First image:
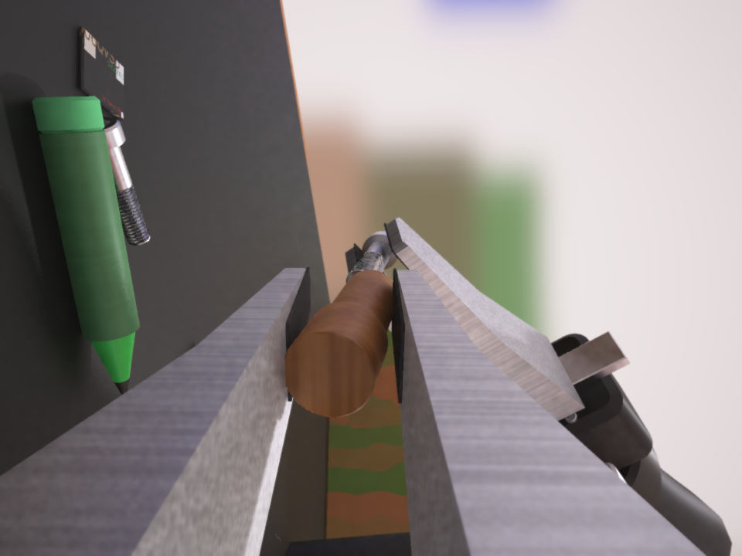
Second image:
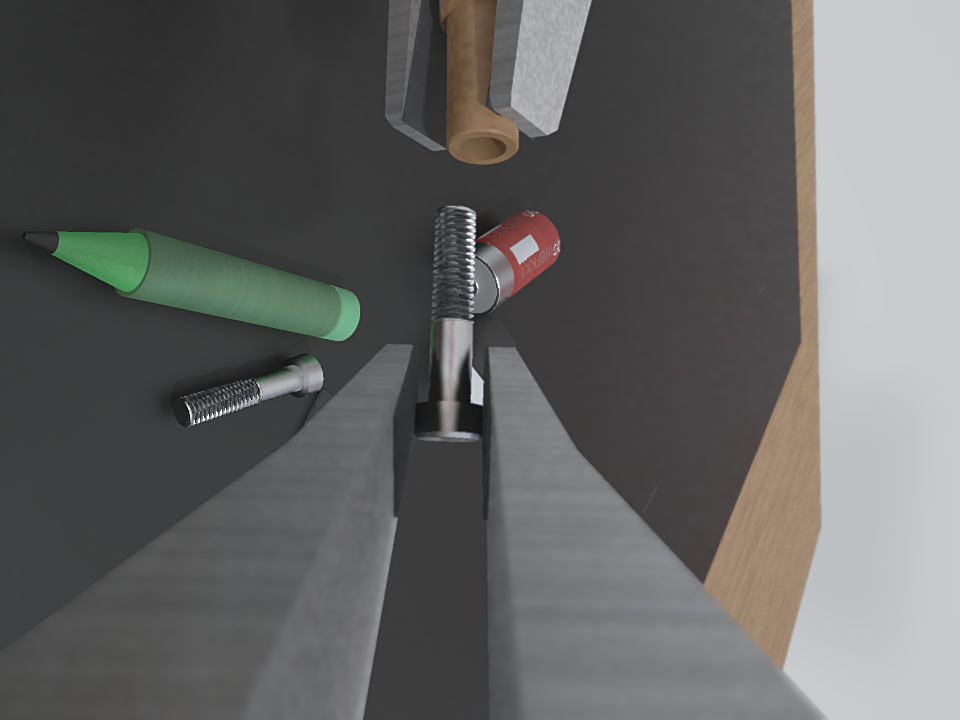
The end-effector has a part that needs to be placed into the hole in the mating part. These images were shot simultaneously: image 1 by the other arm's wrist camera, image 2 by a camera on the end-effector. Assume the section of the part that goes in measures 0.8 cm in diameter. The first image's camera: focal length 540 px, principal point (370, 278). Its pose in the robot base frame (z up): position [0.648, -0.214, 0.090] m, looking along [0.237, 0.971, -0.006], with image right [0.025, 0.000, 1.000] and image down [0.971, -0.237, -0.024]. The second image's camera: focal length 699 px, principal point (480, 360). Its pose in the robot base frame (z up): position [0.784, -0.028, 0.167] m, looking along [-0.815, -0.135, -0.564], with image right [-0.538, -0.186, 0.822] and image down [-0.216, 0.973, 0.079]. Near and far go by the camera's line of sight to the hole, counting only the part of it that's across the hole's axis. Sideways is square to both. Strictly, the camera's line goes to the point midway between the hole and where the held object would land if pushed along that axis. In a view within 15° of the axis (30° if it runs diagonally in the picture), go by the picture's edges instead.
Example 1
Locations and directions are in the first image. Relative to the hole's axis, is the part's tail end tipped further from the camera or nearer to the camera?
Further

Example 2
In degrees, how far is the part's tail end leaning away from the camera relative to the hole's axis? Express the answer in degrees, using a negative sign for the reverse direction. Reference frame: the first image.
1.8

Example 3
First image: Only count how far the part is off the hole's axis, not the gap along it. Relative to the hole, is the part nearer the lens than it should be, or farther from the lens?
Farther
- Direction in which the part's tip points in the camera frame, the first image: [-0.17, 0.28, -0.95]
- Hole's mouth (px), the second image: (482, 148)
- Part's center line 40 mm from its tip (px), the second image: (448, 422)
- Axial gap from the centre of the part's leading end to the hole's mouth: 12.0 mm
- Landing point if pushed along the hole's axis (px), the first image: (350, 298)
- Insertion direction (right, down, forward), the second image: [0.00, -0.98, 0.18]
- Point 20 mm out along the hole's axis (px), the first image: (384, 272)
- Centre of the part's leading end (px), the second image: (455, 213)
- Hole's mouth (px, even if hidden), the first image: (371, 295)
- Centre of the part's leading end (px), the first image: (359, 283)
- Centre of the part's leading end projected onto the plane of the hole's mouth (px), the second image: (456, 154)
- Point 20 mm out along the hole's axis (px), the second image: (483, 249)
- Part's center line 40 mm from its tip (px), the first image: (381, 250)
